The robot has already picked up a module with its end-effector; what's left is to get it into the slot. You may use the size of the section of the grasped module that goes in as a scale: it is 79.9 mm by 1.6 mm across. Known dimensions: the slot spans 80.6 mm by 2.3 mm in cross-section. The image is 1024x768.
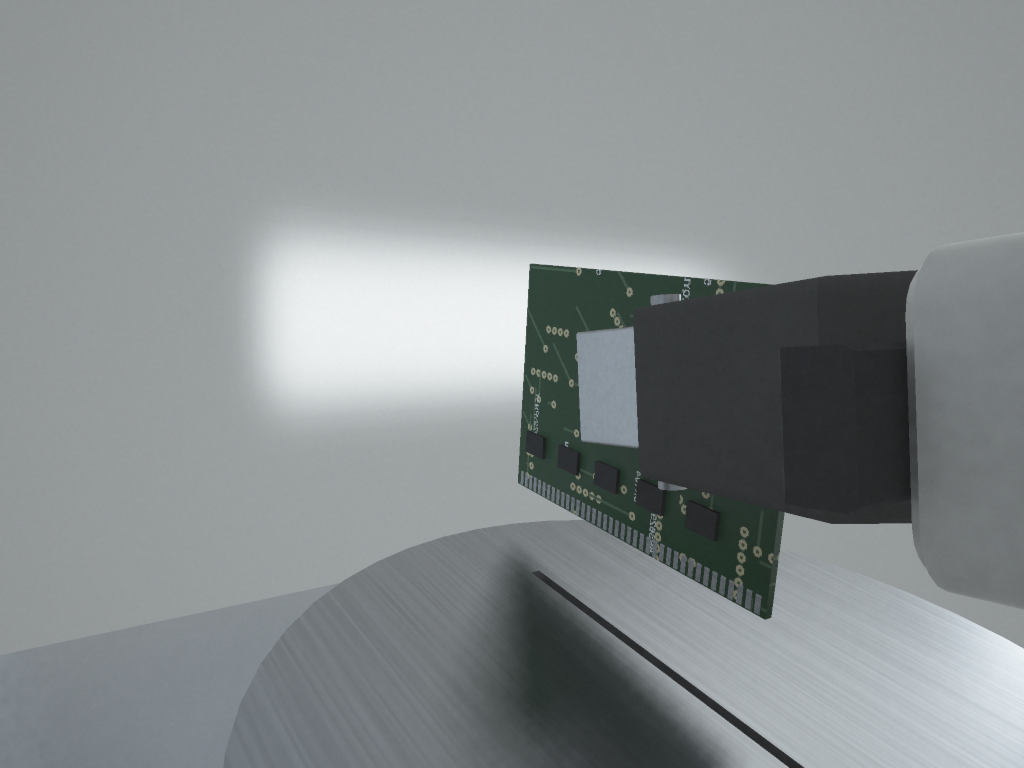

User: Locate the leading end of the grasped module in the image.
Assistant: (618, 537)
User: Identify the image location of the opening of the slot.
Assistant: (665, 669)
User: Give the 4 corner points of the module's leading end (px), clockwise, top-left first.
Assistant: (521, 485), (526, 484), (762, 614), (756, 616)
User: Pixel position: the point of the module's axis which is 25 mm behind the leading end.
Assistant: (627, 426)
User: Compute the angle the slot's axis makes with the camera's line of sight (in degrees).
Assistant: 57.9 deg
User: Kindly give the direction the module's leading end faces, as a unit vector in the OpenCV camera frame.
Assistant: [-0.05, 0.98, 0.19]
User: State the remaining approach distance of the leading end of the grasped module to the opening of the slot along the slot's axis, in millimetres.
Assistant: 12.2 mm
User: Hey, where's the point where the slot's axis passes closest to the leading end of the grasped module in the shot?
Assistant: (676, 609)
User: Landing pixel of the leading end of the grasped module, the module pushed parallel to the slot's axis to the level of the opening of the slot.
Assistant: (610, 587)
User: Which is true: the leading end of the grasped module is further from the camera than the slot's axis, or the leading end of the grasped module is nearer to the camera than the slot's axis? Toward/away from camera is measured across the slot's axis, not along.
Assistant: further
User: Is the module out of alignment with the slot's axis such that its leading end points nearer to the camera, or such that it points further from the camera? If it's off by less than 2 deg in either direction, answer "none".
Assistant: none
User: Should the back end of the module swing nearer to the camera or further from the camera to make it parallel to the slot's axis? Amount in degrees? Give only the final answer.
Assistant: nearer, 1.5 deg
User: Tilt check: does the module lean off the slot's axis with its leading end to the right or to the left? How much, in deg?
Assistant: right, 3.9 deg
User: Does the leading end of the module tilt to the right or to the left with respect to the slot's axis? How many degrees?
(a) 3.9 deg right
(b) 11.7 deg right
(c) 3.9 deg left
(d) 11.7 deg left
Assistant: a
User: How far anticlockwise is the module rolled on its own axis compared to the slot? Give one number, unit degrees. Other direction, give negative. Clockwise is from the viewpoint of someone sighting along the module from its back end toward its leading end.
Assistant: -3.3
